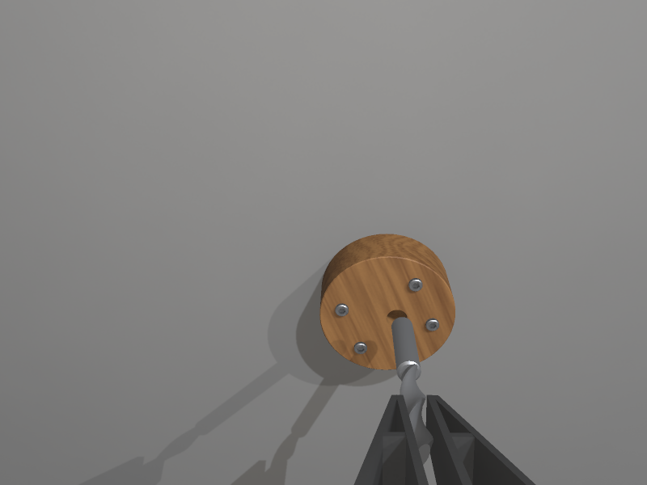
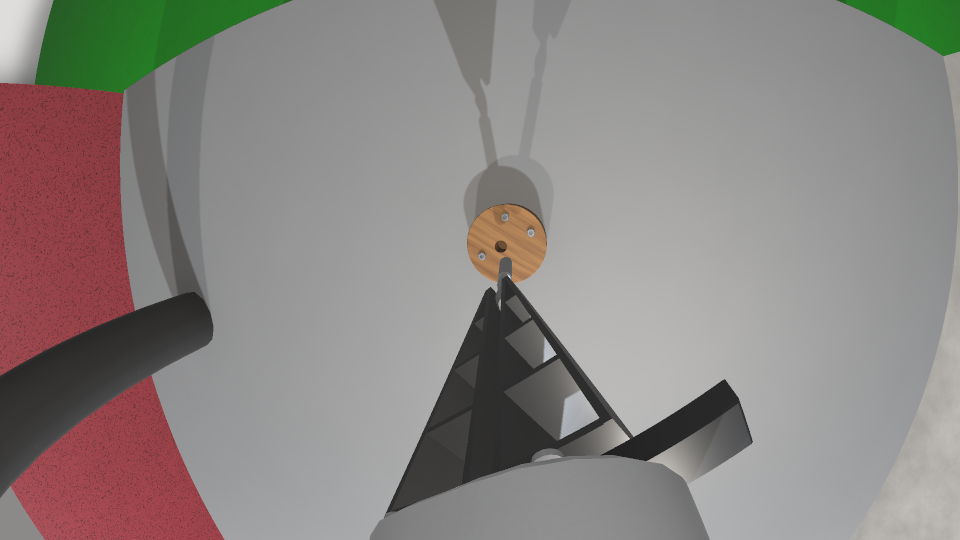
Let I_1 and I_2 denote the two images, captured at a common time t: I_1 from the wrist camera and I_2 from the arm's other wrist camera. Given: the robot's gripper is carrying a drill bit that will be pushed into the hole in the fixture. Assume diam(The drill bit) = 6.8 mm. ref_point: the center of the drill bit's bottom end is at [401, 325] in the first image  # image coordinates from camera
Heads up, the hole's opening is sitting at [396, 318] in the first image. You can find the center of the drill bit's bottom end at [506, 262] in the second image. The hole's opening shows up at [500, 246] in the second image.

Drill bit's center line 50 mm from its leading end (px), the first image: [416, 417]
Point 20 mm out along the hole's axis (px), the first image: [401, 353]
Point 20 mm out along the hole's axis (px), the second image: [496, 251]
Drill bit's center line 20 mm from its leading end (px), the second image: [505, 273]
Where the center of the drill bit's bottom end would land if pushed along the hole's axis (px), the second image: [508, 257]
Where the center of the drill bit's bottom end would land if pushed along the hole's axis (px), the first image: [398, 298]

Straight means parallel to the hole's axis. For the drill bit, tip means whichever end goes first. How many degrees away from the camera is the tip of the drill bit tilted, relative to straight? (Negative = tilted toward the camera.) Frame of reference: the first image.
7.7°

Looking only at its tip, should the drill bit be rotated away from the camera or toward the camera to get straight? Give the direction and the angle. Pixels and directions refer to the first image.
Toward the camera, 7.7°

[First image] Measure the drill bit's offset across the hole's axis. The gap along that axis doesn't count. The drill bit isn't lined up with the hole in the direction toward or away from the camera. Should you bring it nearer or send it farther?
Farther

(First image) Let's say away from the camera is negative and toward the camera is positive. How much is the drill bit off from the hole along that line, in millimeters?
+8.2 mm

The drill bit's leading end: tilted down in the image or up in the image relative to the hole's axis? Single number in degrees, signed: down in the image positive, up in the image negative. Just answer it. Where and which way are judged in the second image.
-5.6

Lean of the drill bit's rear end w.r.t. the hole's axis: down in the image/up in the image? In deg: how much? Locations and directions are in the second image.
Down, 5.6 deg
